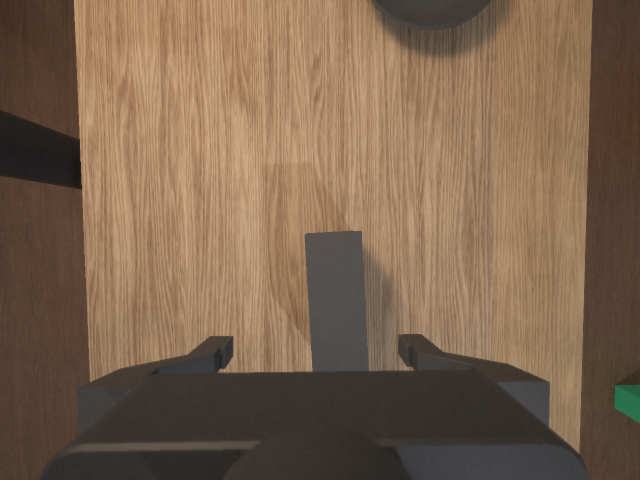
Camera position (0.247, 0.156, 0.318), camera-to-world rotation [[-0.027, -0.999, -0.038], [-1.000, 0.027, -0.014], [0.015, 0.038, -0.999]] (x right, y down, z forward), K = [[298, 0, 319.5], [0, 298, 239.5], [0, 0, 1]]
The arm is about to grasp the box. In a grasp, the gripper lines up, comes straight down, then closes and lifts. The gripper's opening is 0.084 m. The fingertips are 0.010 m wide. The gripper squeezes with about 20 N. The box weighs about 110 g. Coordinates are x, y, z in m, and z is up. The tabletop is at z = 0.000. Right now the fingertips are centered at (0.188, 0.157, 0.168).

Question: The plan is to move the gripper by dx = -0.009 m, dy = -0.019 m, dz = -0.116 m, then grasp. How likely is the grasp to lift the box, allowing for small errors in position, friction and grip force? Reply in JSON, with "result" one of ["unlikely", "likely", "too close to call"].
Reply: {"result": "likely"}

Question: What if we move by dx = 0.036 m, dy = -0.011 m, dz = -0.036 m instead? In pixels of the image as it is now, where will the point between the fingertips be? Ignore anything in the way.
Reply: (332, 264)

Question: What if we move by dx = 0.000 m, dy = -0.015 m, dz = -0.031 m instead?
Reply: (340, 325)
